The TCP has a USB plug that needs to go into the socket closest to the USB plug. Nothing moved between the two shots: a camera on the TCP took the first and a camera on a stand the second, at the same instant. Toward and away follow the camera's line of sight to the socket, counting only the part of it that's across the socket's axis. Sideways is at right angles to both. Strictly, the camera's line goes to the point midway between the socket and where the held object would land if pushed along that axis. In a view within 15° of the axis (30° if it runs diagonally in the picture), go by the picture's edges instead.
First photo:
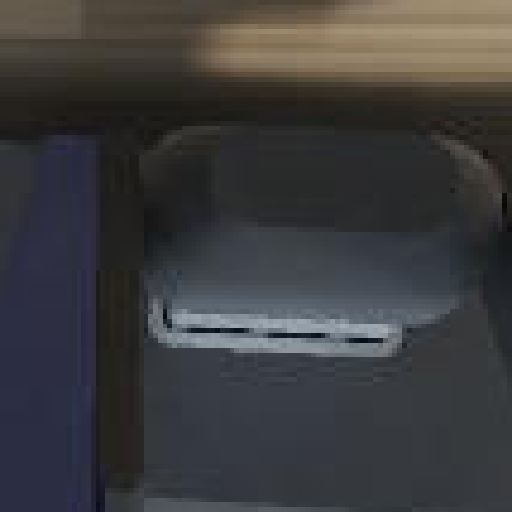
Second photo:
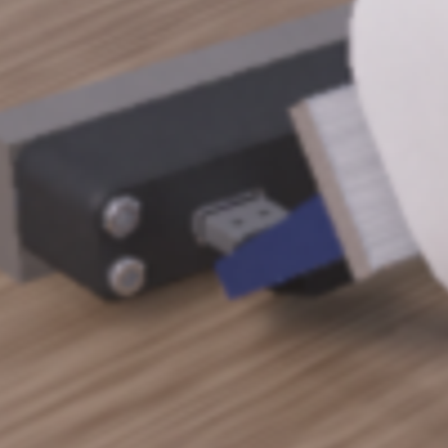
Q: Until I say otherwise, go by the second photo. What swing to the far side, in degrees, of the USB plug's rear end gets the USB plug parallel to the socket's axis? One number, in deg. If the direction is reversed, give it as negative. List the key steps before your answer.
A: Tip at (233,218)
20 mm back along its center line: (300,259)
If it were straight, that would be at (300,258)
The difference has a component of 0.1 px to the near side
At about 4.54 px/mm, that's 0.1 / 4.54 = 0.0 mm
Its rear end leans asin(0.0 / 20) = 0° that way
=> 0
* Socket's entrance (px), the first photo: (275,293)
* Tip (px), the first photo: (279,291)
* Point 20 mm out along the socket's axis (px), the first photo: (308,222)
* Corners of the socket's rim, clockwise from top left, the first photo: (165,243), (387,256), (386,344), (162,330)
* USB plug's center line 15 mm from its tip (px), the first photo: (304,239)
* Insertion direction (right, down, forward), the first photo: [0.09, 0.31, 0.95]
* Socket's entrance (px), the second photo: (230,216)
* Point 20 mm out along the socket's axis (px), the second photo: (297,256)
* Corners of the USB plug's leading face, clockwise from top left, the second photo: (202,216), (262,196), (263,220), (204,240)
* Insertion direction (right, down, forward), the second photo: [-0.65, -0.31, 0.69]
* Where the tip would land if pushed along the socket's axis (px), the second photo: (229,216)
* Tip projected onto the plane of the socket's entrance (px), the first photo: (277,295)

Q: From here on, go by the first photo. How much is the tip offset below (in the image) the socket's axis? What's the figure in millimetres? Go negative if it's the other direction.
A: +0.1
